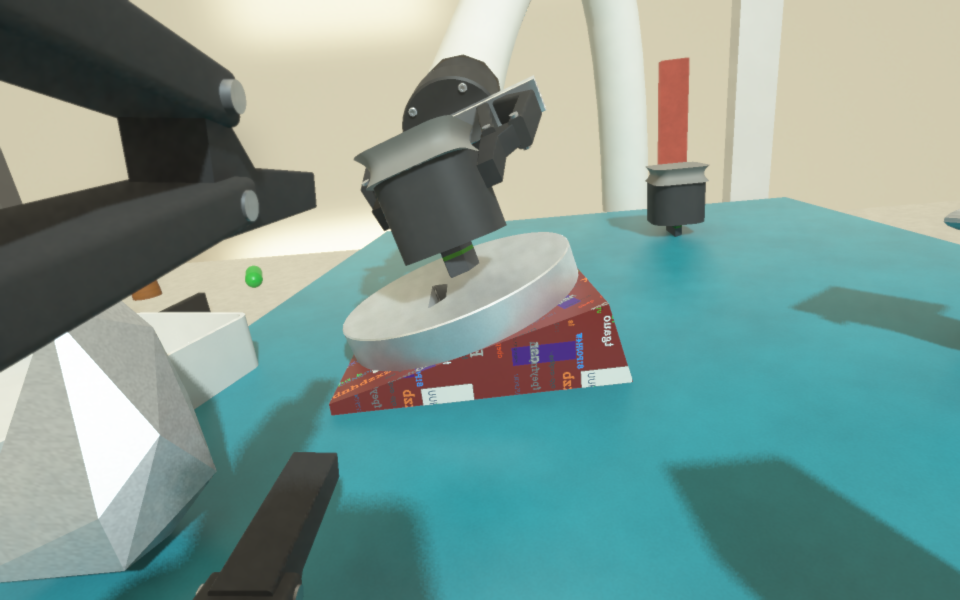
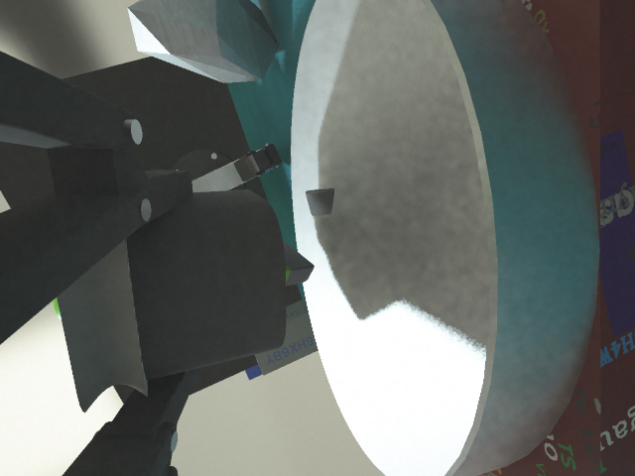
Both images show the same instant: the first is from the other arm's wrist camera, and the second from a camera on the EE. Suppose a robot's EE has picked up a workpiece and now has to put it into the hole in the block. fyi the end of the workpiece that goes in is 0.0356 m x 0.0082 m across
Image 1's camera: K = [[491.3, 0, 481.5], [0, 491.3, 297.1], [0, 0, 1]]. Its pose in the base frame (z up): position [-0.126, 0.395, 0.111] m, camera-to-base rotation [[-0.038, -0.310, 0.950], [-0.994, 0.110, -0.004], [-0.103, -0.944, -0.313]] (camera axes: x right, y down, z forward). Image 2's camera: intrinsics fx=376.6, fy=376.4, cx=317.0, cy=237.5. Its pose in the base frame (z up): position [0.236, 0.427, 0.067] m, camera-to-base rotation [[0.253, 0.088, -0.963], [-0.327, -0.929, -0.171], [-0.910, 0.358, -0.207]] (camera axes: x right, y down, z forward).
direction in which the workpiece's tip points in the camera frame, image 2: [0.91, -0.11, 0.41]
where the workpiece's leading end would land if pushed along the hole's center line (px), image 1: (473, 285)

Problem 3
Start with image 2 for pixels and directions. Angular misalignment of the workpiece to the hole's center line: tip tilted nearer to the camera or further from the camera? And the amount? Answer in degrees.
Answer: 10° further

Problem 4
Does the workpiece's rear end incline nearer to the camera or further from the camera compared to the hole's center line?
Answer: nearer

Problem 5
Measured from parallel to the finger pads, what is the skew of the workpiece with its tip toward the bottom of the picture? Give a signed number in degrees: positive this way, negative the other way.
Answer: 0
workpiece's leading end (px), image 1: (467, 269)

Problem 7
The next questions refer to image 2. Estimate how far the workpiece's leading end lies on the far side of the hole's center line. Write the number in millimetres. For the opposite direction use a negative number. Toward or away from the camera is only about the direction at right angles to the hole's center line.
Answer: 9.9

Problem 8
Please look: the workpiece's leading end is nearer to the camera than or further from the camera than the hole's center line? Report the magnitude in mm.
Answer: 9.9 mm further
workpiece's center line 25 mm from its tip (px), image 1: (448, 221)
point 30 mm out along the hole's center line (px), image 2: (226, 211)
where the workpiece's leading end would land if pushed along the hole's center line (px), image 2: (317, 256)

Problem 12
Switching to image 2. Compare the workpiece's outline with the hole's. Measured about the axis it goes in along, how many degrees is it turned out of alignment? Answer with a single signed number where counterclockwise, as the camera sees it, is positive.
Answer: -12 degrees

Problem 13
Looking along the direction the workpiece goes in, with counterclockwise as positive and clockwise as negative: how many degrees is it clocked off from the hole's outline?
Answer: -12°
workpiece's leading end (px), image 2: (294, 259)
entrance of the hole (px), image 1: (438, 293)
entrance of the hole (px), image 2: (318, 203)
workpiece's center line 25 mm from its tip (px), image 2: (222, 269)

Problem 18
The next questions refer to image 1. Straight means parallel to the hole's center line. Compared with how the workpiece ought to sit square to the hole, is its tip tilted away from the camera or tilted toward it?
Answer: Toward it

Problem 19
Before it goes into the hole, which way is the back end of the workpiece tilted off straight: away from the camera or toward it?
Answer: The back end is tilted 10° away from the camera.
